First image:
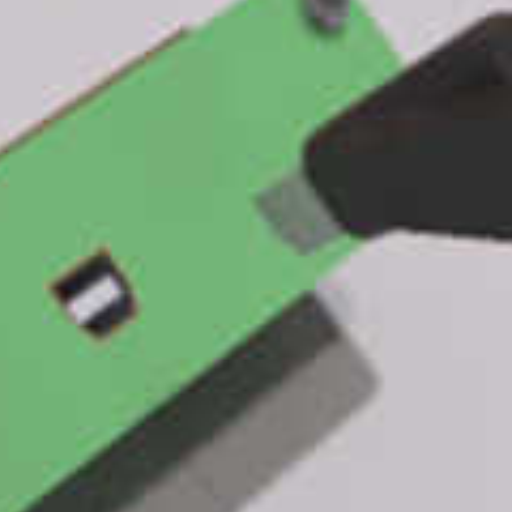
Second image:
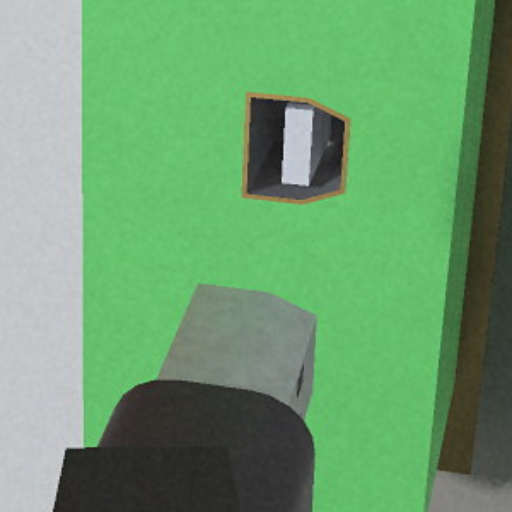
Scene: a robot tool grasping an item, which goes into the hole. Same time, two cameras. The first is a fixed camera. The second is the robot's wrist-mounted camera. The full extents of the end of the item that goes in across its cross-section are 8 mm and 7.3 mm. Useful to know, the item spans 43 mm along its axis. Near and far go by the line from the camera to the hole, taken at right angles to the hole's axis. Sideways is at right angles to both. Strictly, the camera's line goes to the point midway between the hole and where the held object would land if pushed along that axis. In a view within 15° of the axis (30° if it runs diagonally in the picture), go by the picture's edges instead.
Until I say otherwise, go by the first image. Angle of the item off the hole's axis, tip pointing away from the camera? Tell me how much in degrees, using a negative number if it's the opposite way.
6
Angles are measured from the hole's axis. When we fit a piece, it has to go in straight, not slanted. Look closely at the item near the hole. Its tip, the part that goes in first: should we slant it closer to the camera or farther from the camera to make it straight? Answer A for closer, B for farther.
A
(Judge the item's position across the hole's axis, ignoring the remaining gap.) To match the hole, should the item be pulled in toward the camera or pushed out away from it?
Pulled in
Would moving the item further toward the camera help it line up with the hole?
Yes
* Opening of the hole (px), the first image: (97, 297)
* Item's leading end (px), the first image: (301, 210)
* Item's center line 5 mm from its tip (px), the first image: (325, 195)
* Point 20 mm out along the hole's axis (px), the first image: (190, 236)
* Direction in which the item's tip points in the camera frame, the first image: [-0.42, 0.20, 0.89]
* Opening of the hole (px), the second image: (295, 150)
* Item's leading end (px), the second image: (256, 344)
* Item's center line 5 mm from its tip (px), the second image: (239, 390)
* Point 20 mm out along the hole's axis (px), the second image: (245, 254)
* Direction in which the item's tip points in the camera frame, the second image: [0.26, -0.53, 0.81]
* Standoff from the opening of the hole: 35 mm
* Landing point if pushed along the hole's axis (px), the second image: (343, 140)
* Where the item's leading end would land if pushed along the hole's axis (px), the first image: (126, 320)
